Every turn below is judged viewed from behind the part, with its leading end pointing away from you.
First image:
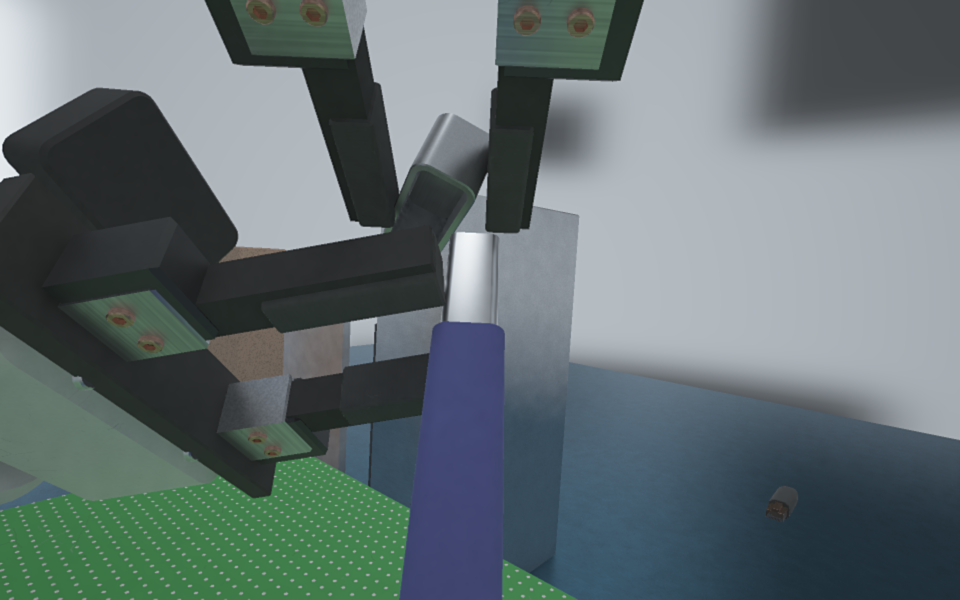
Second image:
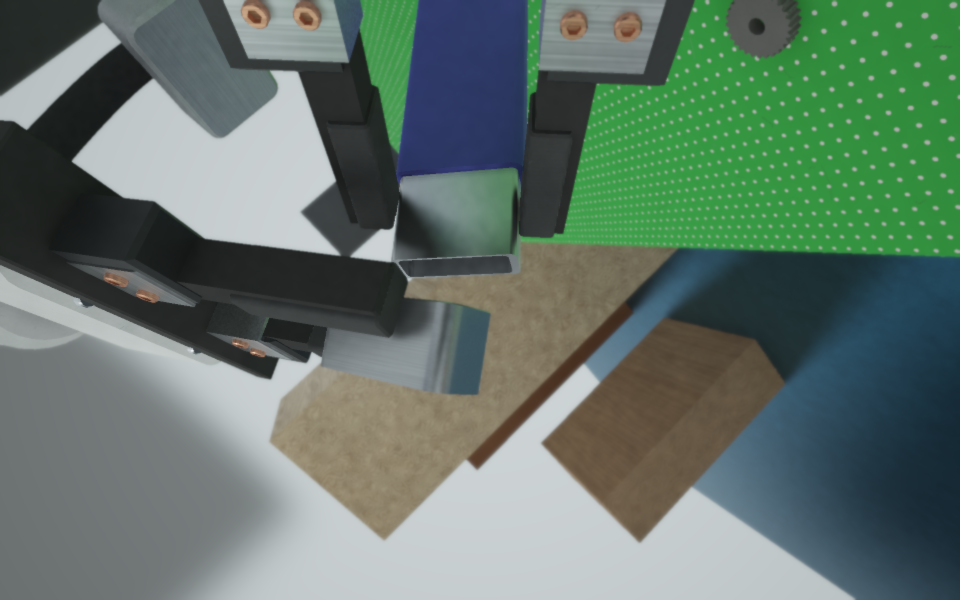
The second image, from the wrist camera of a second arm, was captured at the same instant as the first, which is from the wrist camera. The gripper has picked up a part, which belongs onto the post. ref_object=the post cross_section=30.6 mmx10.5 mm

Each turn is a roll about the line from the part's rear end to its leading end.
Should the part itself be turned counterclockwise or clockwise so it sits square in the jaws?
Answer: Clockwise
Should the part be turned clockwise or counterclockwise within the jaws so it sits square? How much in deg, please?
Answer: 21° clockwise
